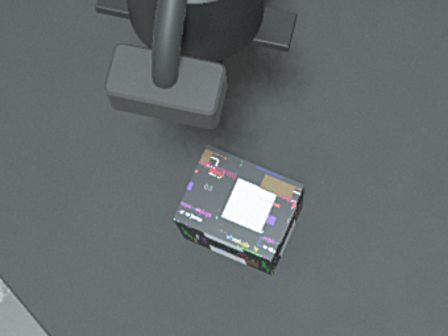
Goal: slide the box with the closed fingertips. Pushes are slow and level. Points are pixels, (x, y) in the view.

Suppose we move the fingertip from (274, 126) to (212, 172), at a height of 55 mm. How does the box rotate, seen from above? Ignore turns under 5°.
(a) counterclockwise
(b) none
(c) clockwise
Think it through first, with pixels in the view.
In the view, it goes mostly left.
The center of mass is at (241, 213). Projected to the push's height, it's at (240, 208).
The push's line passes above the center of mass.
Pushing left, above the center of mass, turns it counterclockwise.
Answer: a
